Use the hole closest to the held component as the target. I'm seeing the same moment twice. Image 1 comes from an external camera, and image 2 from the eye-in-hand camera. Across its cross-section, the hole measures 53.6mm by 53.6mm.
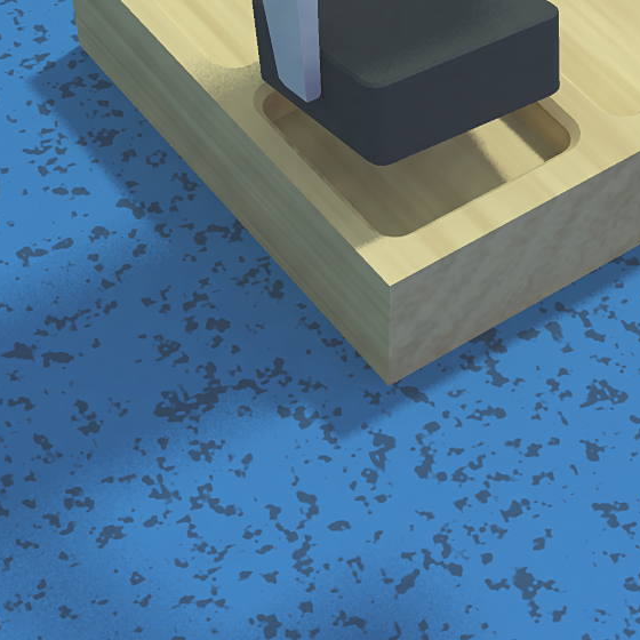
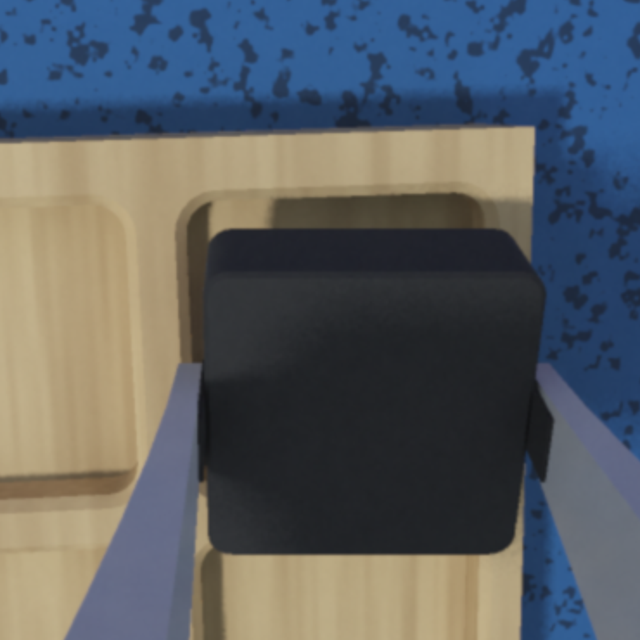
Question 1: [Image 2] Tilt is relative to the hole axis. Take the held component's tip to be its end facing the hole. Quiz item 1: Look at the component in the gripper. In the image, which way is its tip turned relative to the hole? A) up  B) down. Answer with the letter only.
A

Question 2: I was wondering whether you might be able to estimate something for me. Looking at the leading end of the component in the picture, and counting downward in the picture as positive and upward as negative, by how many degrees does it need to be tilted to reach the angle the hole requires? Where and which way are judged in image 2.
+13°

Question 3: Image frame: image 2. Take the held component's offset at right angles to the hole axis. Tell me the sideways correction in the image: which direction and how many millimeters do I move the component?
Left, 1.4 mm

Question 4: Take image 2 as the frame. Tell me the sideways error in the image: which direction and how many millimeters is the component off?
Right, 1.4 mm

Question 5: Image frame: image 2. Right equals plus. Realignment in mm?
-1.4 mm

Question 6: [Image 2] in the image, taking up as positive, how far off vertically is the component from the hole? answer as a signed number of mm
-1.2 mm

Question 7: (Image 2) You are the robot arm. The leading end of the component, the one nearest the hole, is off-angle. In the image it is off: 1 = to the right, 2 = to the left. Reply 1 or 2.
1

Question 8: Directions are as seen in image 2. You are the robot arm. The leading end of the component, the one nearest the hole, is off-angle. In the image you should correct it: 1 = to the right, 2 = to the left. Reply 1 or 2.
2

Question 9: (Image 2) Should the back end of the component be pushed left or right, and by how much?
Right, 3°
